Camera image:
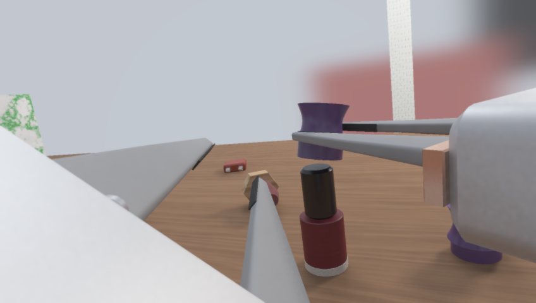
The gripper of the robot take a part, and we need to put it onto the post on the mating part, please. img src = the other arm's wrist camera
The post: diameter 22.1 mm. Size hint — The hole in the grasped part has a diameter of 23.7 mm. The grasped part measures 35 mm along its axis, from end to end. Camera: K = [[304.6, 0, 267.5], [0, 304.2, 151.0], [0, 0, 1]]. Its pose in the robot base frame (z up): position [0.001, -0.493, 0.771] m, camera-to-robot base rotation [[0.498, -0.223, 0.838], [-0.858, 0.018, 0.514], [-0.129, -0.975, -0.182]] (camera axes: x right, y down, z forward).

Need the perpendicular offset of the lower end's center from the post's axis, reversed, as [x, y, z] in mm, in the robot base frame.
[2.0, 3.9, 0.0]
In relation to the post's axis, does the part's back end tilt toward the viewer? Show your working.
If it were straight, the part would be seen about 77° from end-on
It's seen about 85° from end-on
Its back end leans 85 - 77 = 8° away from the viewer, so its lower end points toward the viewer
Final answer: no
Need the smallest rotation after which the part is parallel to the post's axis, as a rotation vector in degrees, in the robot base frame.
[-6, -11, 0]
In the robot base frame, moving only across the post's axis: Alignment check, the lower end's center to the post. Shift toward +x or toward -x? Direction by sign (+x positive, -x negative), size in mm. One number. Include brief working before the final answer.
Move to the right ≈ -2.8 mm, along [0.38, -0.93, 0.00]
Move away from the viewer ≈ 3.4 mm, along [0.93, 0.38, 0.00]
x: -2.8 × 0.38 + 3.4 × 0.93 = 2.1 mm
Final answer: 2.1
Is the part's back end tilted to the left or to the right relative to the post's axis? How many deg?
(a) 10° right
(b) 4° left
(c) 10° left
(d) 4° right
a
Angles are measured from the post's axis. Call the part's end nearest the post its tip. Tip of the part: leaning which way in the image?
Left
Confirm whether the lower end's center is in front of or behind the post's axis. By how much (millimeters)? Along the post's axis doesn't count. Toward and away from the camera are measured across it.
Unclear from this view: somewhere between 12.0 mm in front and 0.0 mm. A closer look or another angle would help.
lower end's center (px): [319, 157]
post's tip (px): [316, 166]
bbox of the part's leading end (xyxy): [297, 155, 342, 160]
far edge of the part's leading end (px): [318, 155]
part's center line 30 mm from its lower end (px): [322, 112]
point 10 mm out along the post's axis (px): [314, 152]
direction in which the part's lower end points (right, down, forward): [-0.06, 1.00, 0.08]
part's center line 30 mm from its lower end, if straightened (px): [314, 112]
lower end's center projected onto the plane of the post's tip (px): [320, 167]
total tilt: 12°
